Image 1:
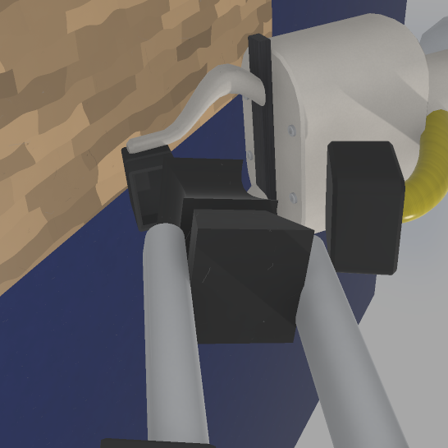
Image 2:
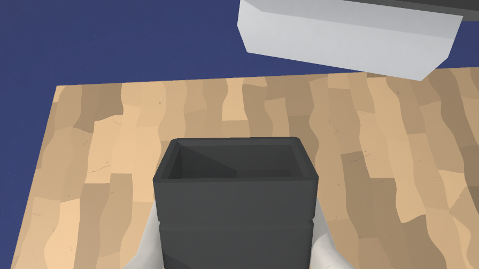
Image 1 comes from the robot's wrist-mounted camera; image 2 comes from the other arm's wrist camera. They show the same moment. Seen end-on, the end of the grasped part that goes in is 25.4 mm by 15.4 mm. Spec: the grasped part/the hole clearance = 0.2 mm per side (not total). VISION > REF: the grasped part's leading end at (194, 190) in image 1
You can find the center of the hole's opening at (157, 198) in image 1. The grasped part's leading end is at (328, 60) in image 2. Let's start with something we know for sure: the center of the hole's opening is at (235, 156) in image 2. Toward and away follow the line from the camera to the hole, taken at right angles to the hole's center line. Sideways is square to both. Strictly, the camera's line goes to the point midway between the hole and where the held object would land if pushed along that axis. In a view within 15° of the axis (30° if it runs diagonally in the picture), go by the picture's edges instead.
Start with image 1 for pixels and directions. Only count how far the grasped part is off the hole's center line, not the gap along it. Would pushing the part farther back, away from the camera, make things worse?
No
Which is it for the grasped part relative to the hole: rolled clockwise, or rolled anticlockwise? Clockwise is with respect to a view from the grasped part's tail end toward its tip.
Clockwise
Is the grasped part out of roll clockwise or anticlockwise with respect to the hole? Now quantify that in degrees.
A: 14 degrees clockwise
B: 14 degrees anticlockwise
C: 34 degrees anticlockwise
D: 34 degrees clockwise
A
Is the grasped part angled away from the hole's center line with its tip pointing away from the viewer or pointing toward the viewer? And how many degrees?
Away, 8 degrees
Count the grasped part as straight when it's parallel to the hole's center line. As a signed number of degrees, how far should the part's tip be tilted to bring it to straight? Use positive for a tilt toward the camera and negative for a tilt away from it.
+8°
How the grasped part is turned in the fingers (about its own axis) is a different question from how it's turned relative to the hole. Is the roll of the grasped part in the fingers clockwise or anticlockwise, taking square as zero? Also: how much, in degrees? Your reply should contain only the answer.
Anticlockwise, 1 degree
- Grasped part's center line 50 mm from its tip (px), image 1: (230, 257)
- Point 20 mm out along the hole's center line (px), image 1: (167, 225)
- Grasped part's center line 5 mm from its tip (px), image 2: (336, 25)
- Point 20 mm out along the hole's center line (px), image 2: (234, 59)
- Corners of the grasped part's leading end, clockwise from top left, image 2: (247, 52), (262, 46), (394, 67), (420, 81)
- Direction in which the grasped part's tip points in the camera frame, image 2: [-0.14, 0.92, 0.36]
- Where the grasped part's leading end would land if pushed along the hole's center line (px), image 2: (315, 184)
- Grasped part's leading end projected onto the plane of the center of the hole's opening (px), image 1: (180, 163)
